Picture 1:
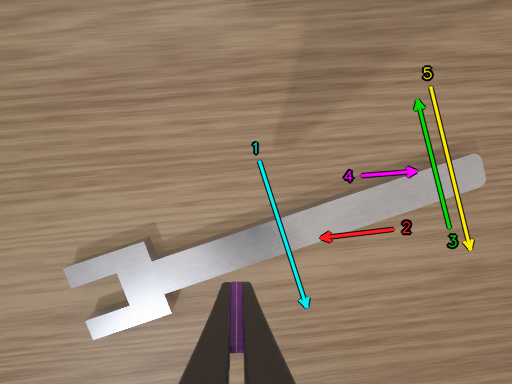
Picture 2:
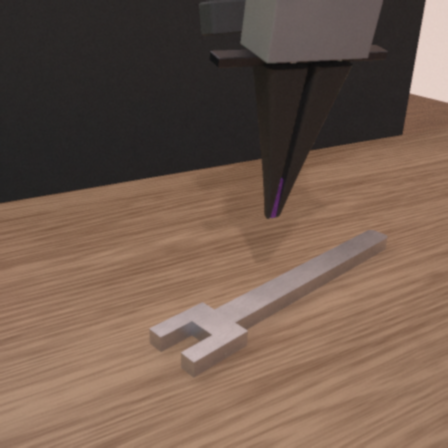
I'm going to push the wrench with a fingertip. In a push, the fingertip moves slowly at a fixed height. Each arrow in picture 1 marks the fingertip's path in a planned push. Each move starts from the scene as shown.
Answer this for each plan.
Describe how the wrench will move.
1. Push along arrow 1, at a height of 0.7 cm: It slides, and turns clockwise by about 30° (seen from above).
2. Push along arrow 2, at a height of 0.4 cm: It slides along with almost no turn.
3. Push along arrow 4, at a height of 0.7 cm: It slides along with almost no turn.
